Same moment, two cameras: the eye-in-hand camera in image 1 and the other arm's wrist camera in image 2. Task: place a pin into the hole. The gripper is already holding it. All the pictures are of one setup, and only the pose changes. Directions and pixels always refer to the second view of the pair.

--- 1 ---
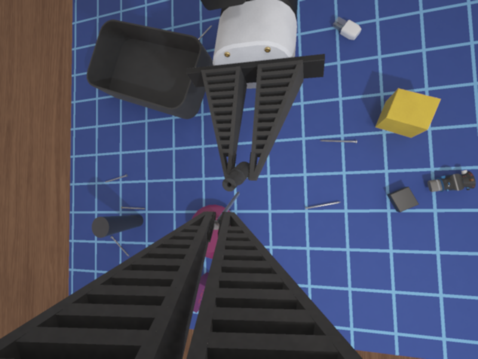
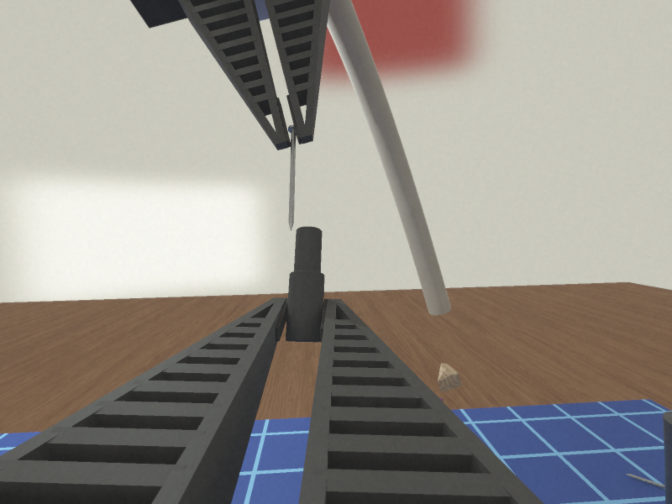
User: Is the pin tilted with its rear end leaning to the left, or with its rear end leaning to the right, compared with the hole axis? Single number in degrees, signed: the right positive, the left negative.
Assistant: -2
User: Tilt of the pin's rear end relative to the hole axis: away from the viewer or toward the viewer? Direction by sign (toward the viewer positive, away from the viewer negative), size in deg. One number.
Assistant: 0
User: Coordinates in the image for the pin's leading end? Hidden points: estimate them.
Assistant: (290, 230)

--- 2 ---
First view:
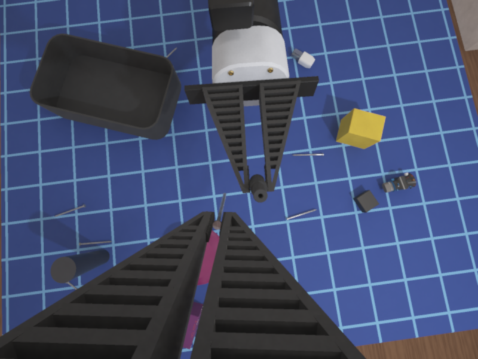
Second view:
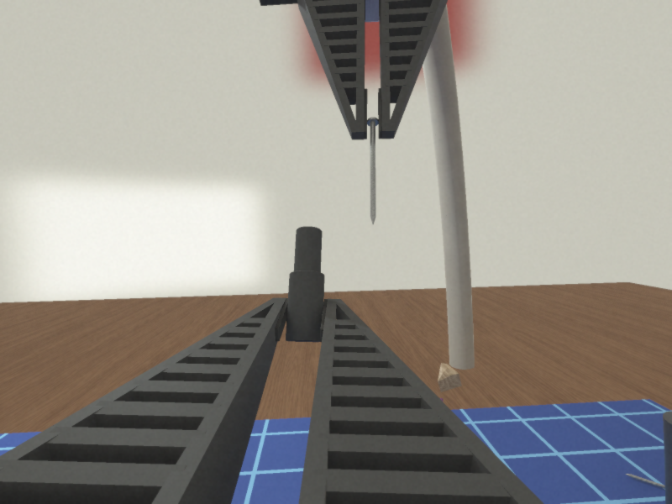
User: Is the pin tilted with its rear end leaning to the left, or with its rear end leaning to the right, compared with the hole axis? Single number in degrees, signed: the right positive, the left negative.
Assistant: 1
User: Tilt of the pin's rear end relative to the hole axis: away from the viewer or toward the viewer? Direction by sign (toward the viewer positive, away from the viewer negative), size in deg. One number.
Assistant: -3
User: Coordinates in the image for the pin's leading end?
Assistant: (373, 224)

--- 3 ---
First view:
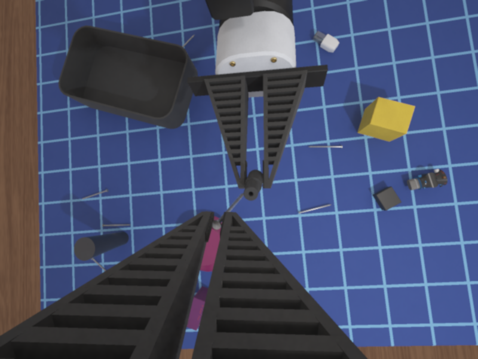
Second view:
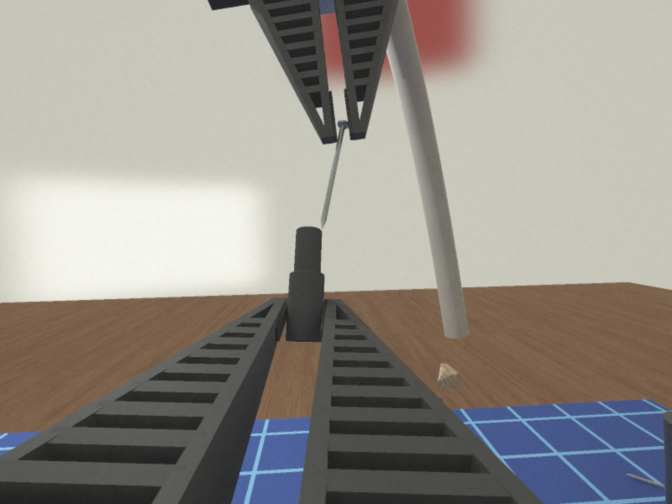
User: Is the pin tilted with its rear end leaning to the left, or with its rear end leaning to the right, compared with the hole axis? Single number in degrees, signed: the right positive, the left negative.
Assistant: 9
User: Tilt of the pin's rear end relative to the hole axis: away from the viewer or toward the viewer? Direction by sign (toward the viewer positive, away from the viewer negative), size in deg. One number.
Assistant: 1
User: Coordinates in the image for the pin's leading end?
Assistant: (321, 228)

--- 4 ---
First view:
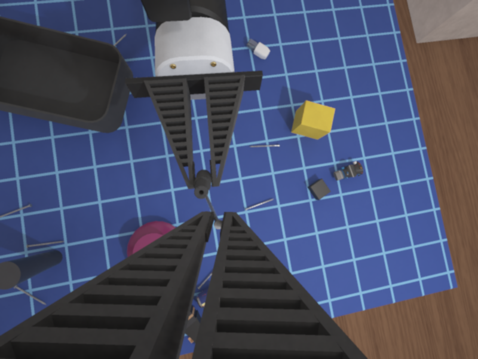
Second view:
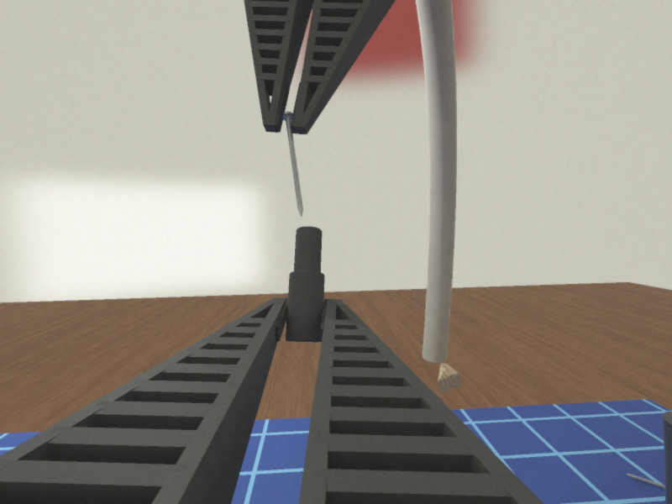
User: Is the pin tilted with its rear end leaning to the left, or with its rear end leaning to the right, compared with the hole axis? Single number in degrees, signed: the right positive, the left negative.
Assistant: -10
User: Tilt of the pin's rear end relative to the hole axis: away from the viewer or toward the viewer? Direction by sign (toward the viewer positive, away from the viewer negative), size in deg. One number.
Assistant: -2
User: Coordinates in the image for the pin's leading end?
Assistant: (301, 216)

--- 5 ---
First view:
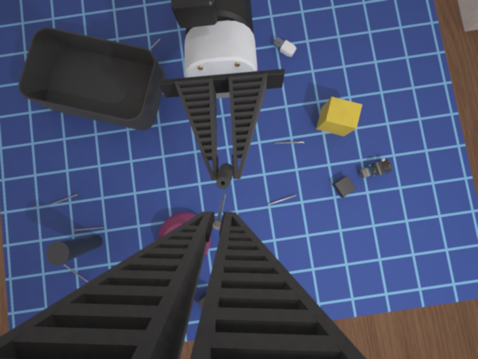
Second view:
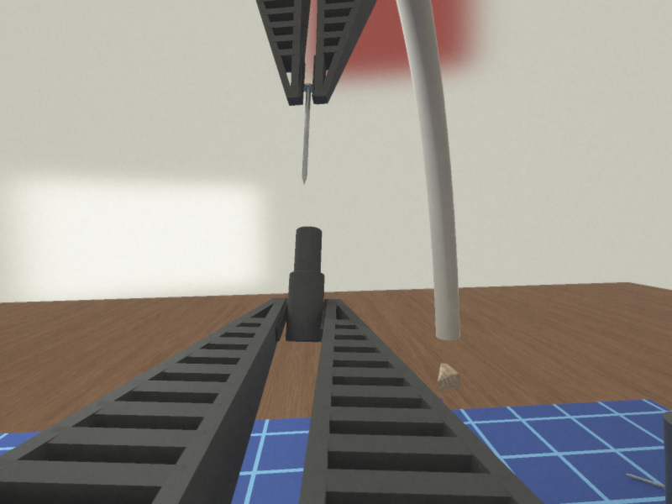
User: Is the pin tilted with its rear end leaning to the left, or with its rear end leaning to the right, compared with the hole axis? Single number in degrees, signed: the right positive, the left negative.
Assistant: 0
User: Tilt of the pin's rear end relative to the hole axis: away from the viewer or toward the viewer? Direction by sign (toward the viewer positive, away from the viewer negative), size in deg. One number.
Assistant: 0
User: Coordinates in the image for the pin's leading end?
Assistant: (304, 184)

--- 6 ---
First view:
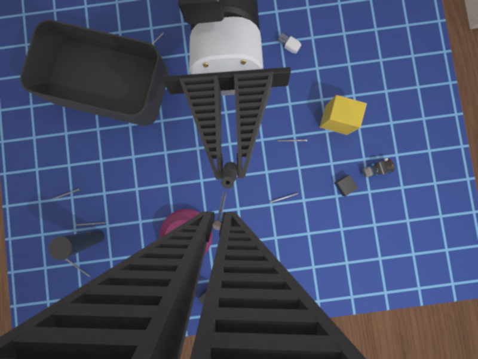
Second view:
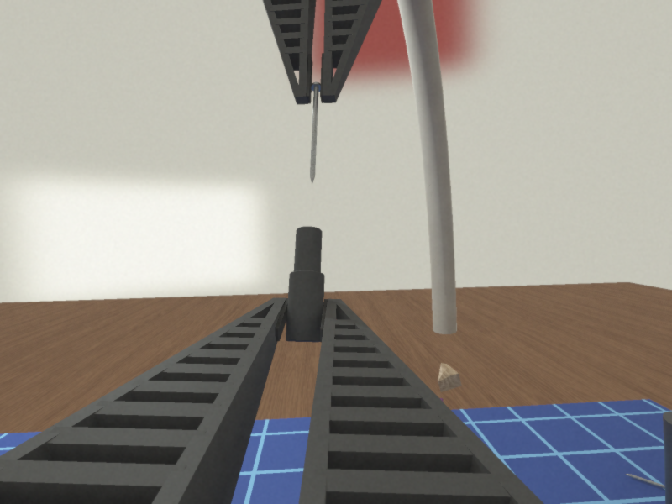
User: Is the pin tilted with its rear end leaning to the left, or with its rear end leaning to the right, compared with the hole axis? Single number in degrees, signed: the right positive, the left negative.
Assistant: 0
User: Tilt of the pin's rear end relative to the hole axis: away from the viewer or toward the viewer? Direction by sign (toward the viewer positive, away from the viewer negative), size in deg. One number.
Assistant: 0
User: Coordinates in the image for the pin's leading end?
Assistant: (312, 183)
